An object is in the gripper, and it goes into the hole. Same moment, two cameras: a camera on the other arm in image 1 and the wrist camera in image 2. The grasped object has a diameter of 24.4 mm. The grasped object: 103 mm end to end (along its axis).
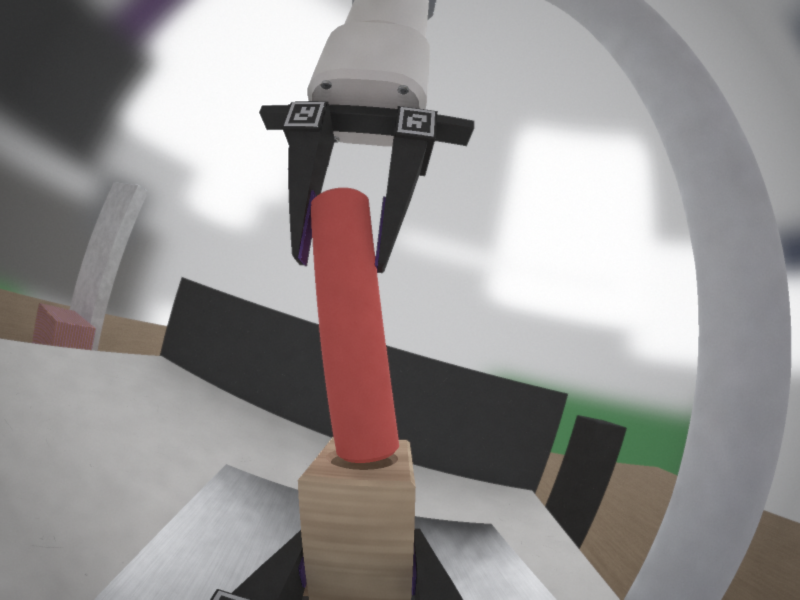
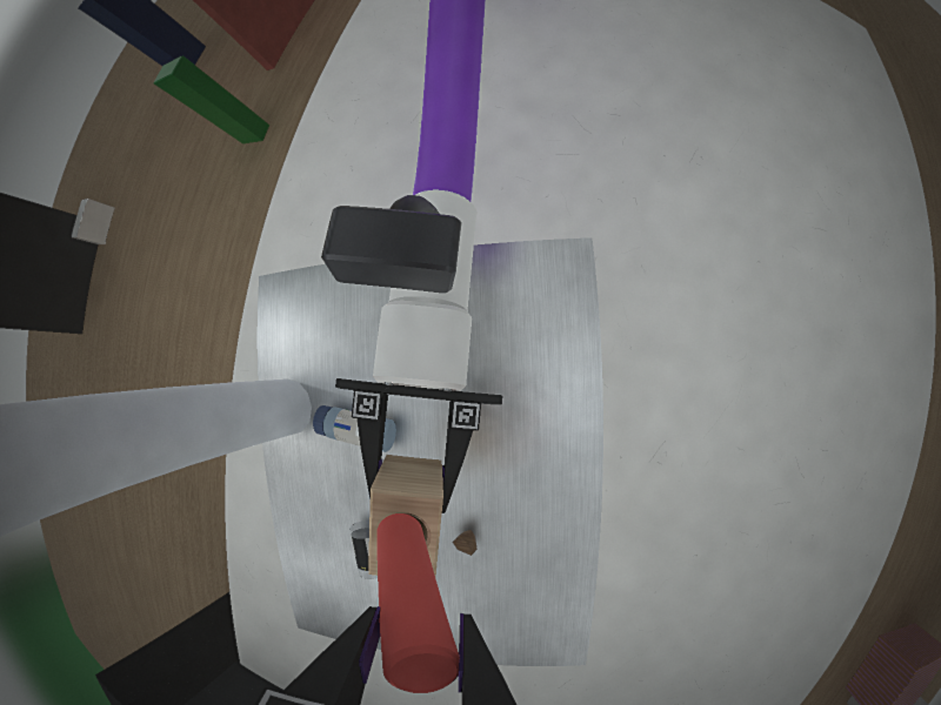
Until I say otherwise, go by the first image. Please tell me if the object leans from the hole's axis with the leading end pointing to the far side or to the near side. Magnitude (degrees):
0°

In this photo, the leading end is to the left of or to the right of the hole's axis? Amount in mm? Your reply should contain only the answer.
Right, 2.6 mm

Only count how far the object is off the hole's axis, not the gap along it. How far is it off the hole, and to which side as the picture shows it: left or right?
2.6 mm to the right

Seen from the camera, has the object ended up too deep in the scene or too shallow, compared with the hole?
Too shallow

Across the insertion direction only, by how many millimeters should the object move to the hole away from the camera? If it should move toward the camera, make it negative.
+3.7 mm

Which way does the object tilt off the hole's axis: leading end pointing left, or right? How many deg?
Right, 8°

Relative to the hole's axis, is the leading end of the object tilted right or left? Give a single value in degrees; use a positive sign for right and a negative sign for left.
8
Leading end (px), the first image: x=368, y=453
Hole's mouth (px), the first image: x=361, y=457
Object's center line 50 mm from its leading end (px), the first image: x=351, y=326
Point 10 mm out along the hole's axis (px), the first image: x=362, y=434
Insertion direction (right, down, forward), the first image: [-0.02, 0.99, -0.17]
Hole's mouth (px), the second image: x=405, y=535
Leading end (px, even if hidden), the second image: x=399, y=531
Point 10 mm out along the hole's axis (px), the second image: x=403, y=544
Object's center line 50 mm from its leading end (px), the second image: x=407, y=584
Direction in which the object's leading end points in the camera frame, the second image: [-0.23, -0.01, 0.97]
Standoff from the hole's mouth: 2.9 mm
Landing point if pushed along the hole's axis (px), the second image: x=400, y=529
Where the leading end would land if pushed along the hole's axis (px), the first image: x=368, y=460
